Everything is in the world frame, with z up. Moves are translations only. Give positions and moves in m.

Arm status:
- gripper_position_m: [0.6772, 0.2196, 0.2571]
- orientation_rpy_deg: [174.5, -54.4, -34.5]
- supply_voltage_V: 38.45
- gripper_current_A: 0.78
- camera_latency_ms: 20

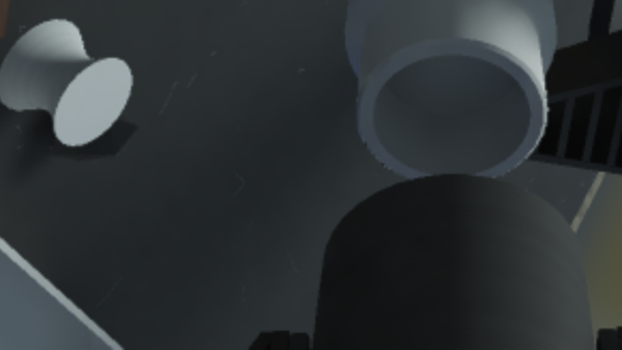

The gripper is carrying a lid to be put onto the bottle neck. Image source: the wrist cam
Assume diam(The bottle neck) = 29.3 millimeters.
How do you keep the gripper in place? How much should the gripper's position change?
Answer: [0.0000, 0.0000, 0.0000]

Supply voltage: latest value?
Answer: 38.45 V
